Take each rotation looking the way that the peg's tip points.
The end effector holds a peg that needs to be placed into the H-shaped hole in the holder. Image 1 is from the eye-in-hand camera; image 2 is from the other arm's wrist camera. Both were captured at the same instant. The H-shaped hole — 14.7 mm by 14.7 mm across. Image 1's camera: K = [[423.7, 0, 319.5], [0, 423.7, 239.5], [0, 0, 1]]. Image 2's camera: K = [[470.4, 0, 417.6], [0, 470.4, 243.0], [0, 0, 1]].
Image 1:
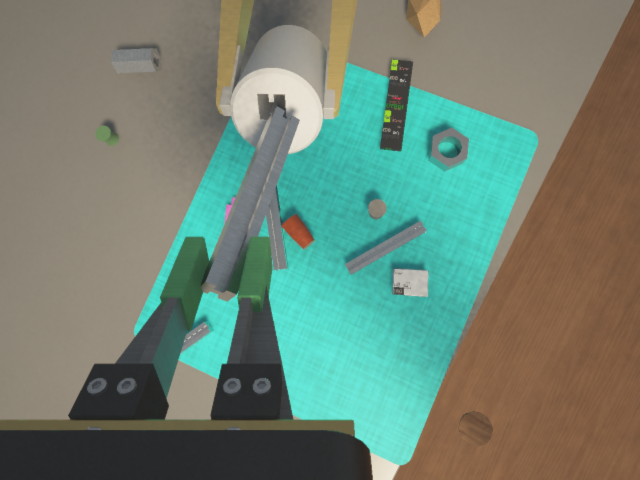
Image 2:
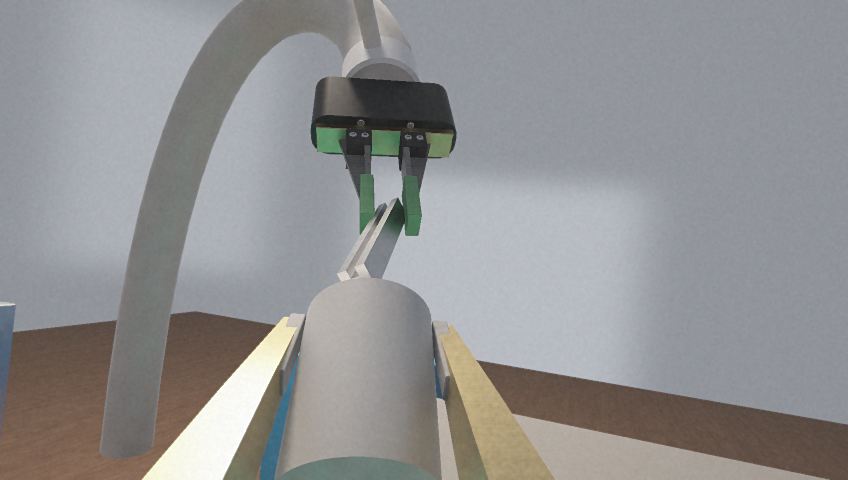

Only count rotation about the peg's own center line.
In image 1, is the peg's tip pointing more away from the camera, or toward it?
away
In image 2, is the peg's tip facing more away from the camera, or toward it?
toward
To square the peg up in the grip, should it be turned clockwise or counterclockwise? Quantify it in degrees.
counterclockwise, 29°
